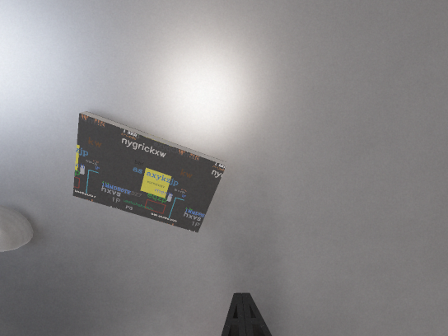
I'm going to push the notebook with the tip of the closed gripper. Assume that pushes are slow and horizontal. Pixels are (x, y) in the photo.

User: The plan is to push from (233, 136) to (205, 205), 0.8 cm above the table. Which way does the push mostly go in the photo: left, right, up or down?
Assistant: down

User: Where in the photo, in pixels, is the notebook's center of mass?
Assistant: (148, 178)

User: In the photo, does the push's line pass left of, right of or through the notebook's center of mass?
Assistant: Right of it

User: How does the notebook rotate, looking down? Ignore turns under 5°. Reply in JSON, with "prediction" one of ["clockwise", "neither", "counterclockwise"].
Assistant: {"prediction": "clockwise"}
